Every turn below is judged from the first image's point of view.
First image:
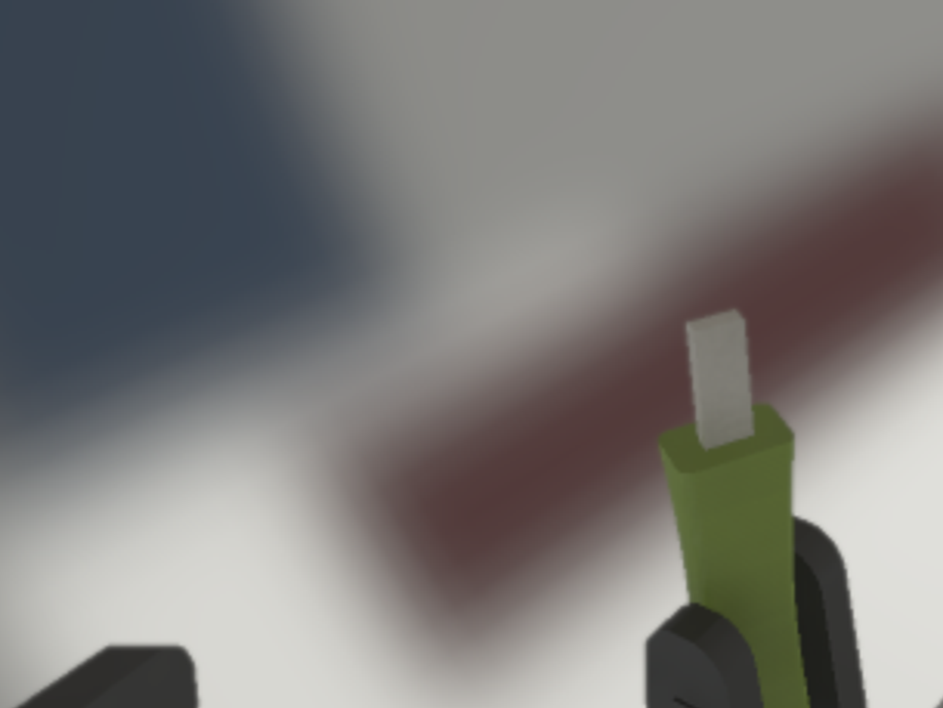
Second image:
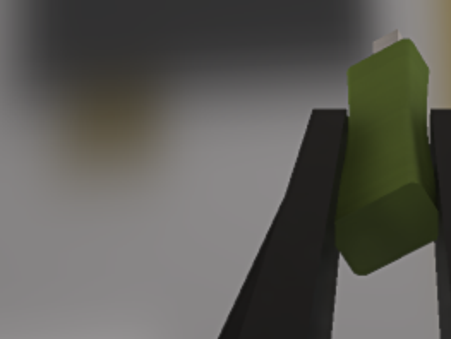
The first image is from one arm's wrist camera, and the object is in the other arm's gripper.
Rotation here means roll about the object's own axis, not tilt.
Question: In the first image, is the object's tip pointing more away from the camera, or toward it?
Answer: Toward
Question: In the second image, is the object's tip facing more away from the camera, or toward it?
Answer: Away
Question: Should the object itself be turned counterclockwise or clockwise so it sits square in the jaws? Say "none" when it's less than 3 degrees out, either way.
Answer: Counterclockwise
